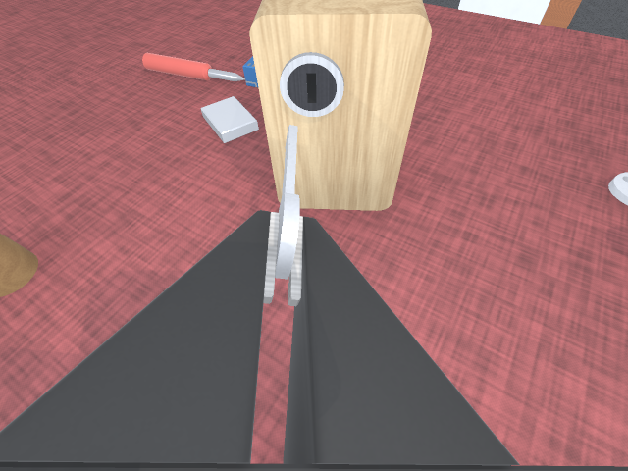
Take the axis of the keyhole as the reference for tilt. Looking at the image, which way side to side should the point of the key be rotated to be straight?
Right
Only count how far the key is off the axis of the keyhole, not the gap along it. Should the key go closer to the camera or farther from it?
Closer
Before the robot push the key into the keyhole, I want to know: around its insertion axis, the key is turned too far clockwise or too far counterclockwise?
Too far clockwise
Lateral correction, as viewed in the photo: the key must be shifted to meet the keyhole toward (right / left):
Right
